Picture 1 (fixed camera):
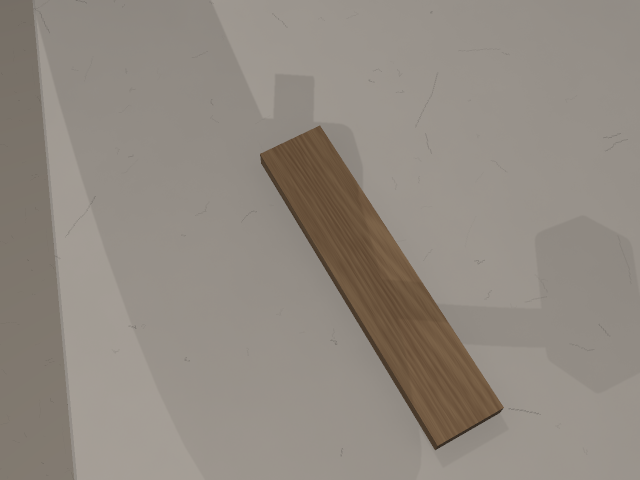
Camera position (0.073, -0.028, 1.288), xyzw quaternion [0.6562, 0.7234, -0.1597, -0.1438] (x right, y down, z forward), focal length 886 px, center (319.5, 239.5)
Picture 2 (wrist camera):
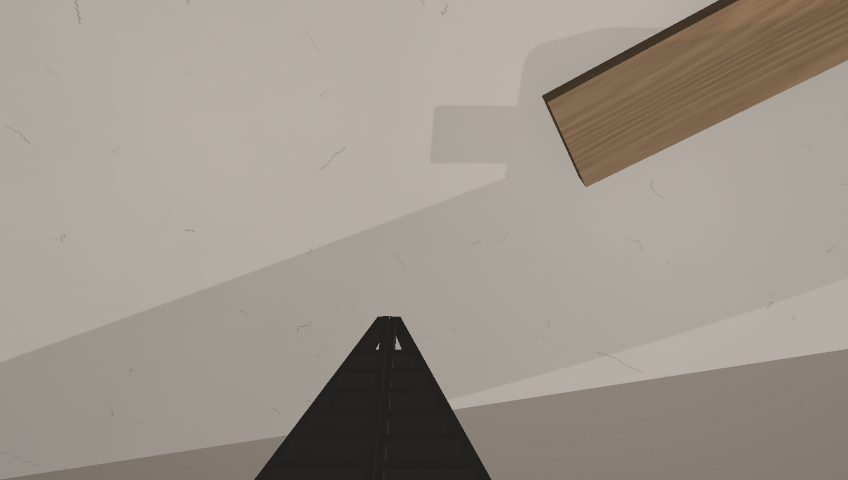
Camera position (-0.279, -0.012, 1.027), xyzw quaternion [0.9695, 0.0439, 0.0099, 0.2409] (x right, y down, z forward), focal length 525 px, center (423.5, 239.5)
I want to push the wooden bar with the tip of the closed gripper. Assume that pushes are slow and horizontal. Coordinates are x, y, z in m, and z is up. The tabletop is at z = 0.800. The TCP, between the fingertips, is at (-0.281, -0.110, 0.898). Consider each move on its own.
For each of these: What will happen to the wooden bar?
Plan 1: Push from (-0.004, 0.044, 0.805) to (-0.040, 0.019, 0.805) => It slides along with almost no turn.
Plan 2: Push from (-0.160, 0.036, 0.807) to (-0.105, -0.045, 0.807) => It slides, and turns clockwise by about 30° (seen from above).
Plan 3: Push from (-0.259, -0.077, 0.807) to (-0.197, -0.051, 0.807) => It slides along with almost no turn.
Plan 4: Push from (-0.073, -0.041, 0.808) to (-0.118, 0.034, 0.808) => It slides, and turns counterclockwise by about 30° (seen from above).
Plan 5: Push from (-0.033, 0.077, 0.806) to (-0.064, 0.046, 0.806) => It slides along with almost no turn.
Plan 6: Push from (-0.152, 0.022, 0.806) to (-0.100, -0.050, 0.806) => It slides, and turns clockwise by about 35° (seen from above).
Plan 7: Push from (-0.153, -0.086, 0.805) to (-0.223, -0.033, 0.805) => It slides, and turns clockwise by about 30° (seen from above).
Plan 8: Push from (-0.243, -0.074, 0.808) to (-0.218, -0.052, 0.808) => It slides along with almost no turn.
